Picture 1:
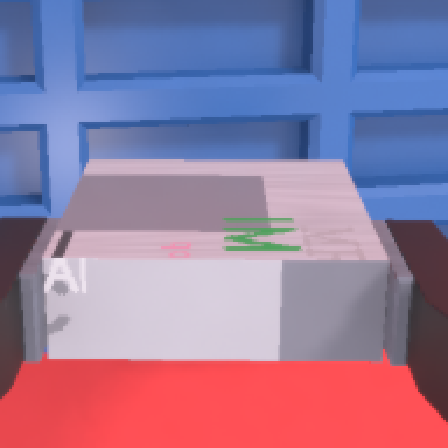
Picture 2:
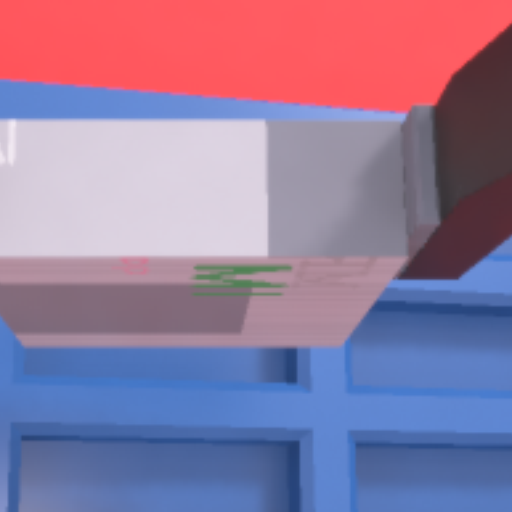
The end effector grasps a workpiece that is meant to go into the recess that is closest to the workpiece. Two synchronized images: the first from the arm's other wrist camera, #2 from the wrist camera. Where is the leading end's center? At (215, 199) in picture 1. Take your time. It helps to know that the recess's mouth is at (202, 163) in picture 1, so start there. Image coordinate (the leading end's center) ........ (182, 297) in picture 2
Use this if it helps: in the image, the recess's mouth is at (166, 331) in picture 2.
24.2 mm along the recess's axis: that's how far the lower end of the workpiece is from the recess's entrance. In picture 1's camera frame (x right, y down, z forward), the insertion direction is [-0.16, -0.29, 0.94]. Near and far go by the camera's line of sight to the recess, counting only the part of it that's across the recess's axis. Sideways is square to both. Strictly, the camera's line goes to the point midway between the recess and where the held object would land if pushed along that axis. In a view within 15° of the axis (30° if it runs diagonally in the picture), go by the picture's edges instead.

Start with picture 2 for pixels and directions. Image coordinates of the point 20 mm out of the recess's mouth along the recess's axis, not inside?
(185, 304)

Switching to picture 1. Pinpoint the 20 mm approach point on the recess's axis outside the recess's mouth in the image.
(218, 191)

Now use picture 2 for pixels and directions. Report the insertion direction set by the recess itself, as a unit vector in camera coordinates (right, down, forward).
[-0.18, 0.22, 0.96]

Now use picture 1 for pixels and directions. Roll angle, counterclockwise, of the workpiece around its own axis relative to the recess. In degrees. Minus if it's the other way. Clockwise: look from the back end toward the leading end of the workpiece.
0

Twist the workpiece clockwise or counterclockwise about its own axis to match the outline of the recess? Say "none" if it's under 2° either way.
none

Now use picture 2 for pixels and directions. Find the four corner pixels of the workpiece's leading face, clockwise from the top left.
(27, 248), (337, 248), (341, 346), (24, 346)

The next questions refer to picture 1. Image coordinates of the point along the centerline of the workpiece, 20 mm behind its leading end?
(215, 237)

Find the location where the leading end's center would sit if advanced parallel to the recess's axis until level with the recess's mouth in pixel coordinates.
(196, 163)

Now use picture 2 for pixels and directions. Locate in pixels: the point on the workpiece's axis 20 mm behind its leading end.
(182, 260)

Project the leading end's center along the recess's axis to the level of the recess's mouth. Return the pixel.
(159, 331)

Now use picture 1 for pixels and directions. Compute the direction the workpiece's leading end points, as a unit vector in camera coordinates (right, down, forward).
[0.02, -0.30, 0.95]

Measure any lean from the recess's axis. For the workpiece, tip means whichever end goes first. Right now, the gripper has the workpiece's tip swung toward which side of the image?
Right
